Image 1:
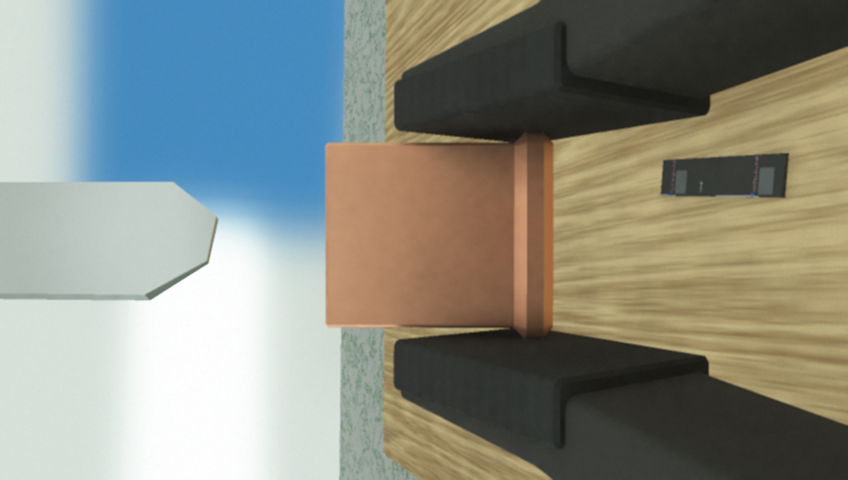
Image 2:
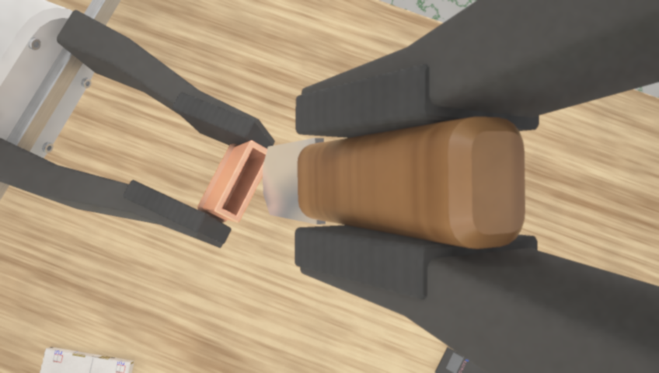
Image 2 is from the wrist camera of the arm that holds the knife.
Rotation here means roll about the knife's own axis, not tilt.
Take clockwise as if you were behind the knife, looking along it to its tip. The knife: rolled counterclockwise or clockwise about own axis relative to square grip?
Counterclockwise
